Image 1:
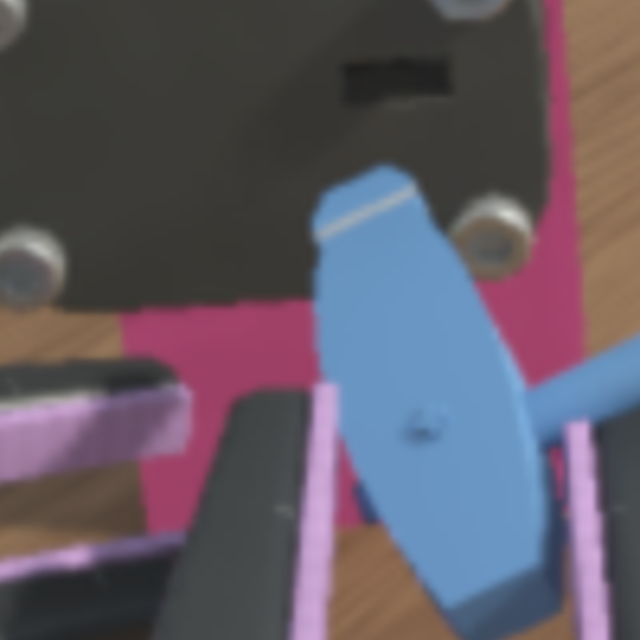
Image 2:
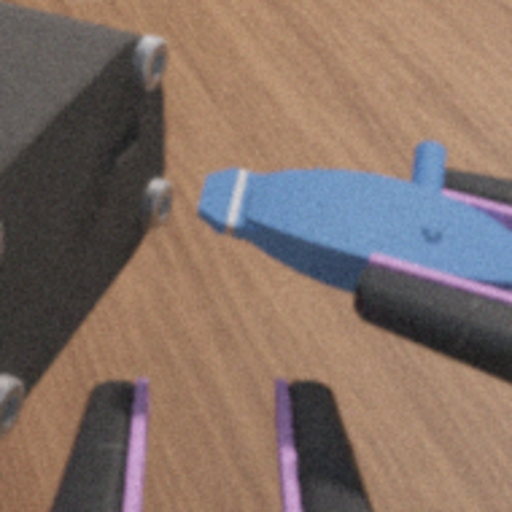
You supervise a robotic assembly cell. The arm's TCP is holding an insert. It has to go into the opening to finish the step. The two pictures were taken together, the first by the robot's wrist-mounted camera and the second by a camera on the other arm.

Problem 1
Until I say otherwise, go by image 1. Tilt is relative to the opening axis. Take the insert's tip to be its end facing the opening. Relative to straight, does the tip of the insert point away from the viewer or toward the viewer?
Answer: toward
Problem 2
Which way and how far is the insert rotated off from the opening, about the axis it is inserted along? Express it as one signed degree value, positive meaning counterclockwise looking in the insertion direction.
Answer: +17.2°
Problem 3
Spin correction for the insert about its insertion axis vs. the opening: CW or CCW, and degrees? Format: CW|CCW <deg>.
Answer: CW 17.2
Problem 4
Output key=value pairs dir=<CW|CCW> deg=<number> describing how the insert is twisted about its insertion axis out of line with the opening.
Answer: dir=CCW deg=17.2
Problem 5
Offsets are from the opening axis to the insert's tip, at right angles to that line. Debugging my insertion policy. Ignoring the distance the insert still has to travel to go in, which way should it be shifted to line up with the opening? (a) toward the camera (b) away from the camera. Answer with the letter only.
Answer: a
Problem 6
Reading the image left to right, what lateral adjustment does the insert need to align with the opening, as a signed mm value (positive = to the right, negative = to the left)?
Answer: +2.3 mm
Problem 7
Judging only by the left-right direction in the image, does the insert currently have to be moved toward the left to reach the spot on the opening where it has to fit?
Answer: No
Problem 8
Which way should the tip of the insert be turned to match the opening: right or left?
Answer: Right
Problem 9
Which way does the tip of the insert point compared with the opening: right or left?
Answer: Left
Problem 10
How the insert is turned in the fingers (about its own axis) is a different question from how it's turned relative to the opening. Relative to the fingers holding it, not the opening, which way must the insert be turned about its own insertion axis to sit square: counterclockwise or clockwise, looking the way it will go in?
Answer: Clockwise
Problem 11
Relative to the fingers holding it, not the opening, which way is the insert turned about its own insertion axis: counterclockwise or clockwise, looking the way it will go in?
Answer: Counterclockwise
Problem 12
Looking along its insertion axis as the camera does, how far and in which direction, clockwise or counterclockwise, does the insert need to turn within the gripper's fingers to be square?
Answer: It needs to turn 20.5° clockwise in the fingers.
